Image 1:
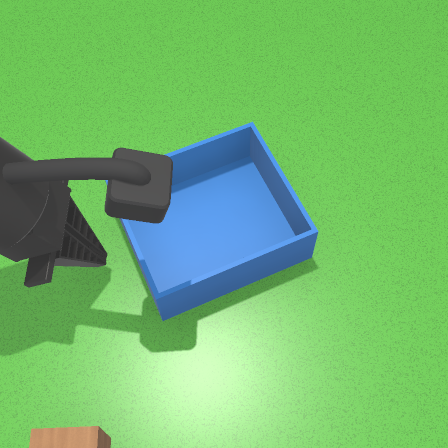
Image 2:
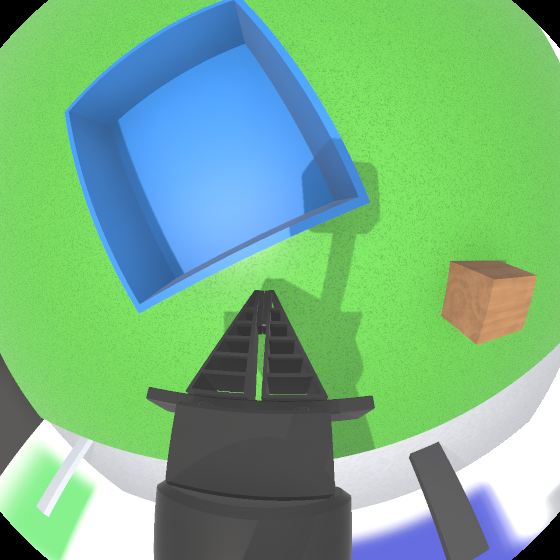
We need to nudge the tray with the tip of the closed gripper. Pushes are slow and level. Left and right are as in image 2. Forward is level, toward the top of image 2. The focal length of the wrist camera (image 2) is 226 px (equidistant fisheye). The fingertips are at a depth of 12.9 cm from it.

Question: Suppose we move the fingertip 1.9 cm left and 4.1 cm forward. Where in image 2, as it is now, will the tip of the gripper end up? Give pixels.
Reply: (228, 224)

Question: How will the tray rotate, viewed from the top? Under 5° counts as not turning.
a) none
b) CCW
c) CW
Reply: a
